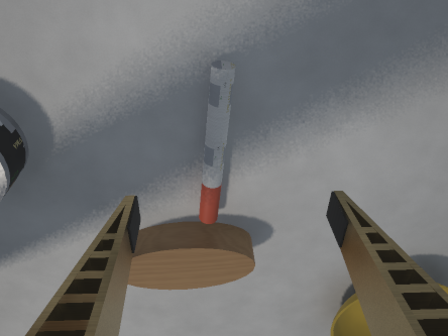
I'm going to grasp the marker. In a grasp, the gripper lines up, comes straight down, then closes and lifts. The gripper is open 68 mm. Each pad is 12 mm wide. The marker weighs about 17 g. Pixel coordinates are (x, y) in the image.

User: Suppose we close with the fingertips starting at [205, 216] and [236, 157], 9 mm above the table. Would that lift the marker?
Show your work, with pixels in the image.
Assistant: Way in: a finger hits the marker at [205, 222].
Answer: No
